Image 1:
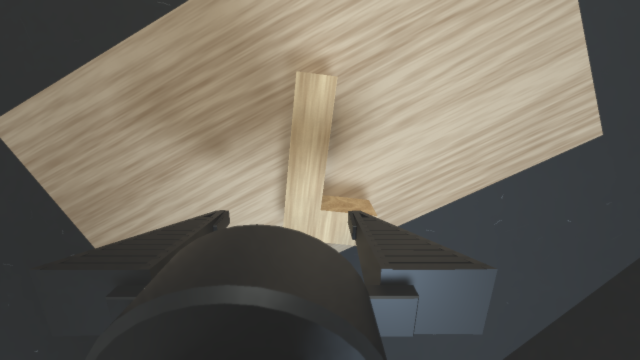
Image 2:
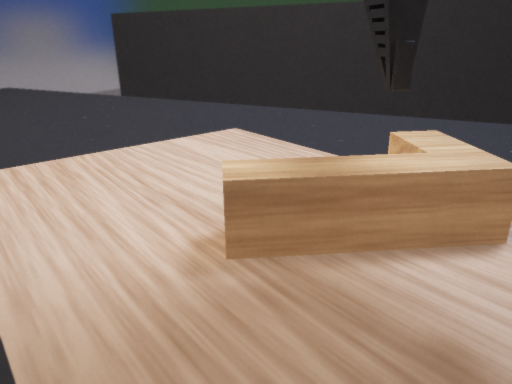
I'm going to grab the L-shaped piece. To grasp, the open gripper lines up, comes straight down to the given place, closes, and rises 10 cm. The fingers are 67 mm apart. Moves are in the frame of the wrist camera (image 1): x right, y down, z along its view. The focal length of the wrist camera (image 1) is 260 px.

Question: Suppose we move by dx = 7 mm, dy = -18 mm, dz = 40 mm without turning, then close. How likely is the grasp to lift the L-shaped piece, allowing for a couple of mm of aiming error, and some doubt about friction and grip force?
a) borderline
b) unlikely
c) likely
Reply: c

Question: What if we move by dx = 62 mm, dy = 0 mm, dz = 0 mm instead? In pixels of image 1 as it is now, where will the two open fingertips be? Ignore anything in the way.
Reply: (338, 216) and (456, 216)
